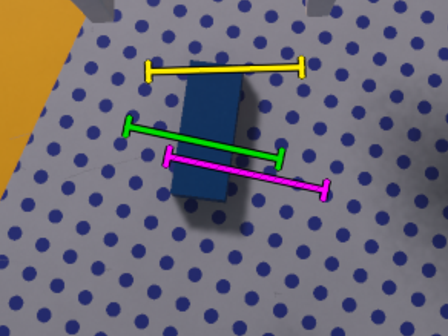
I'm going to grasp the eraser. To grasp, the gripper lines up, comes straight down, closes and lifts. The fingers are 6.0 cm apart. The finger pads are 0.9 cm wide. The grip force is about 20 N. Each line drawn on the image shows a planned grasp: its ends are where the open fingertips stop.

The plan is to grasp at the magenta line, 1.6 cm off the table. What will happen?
The fingers miss it, and close on air.
